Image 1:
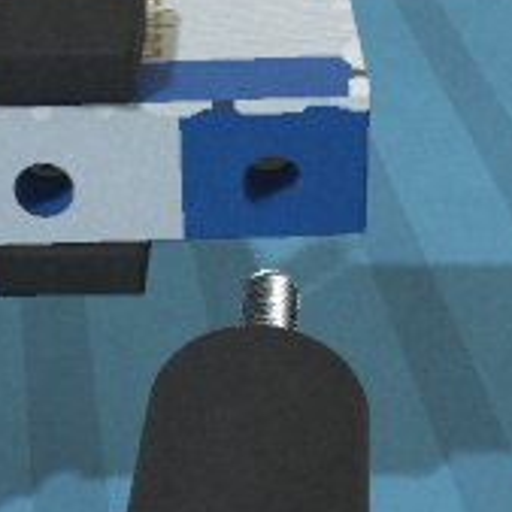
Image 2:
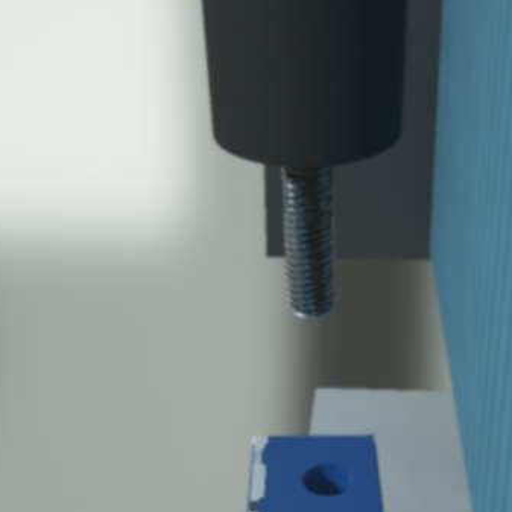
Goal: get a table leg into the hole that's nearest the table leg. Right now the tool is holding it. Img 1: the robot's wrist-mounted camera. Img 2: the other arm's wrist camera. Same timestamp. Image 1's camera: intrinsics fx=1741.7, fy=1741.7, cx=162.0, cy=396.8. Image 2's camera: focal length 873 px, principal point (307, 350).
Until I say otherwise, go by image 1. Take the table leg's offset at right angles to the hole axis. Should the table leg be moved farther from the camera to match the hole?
Yes
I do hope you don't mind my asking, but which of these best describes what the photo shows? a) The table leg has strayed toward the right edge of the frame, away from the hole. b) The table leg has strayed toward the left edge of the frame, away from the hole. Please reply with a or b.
b
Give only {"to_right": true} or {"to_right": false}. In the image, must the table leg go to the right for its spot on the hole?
{"to_right": true}
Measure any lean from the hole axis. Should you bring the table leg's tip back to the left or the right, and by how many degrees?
The left, 6°
